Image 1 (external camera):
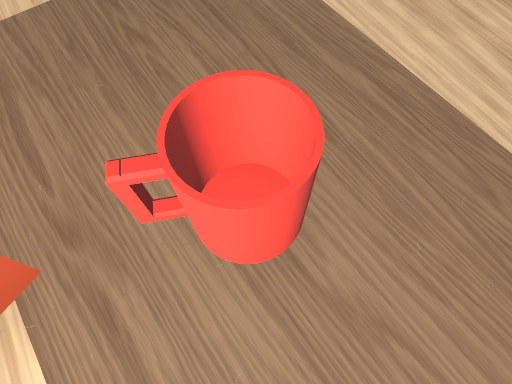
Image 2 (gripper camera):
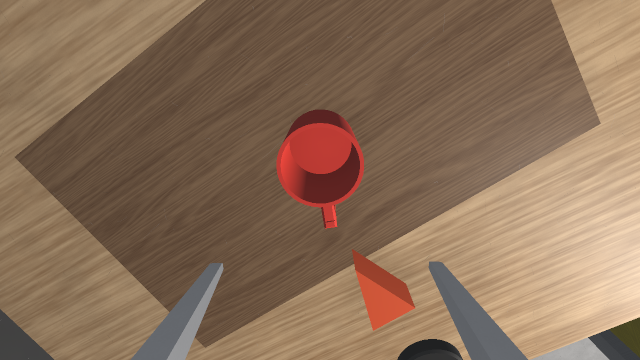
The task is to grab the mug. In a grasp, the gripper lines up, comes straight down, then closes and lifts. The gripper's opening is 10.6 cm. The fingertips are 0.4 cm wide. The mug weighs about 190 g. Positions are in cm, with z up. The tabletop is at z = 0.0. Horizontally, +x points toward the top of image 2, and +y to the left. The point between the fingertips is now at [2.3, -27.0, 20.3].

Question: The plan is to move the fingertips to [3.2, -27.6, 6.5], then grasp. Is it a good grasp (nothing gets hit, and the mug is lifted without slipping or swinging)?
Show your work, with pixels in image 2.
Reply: Open fingertips: [271, 169] and [389, 168]
Their height above the table: 6.5 cm
Way in: clear.
The fingers overlap it by 2.1 cm from their tips.
Width at the pads: 7.0 cm
Once gripped, the pads press on it about 10° from head-on.
Weight: about 190 g
Center of mass: [321, 158], 0.3 cm horizontally from the middle of where it's gripped
The pads can hold that.
Answer: Yes

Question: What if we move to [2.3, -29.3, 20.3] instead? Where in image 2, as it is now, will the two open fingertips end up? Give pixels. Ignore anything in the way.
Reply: [266, 265] and [473, 264]

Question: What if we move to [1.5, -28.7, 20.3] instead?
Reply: [256, 279] and [459, 278]
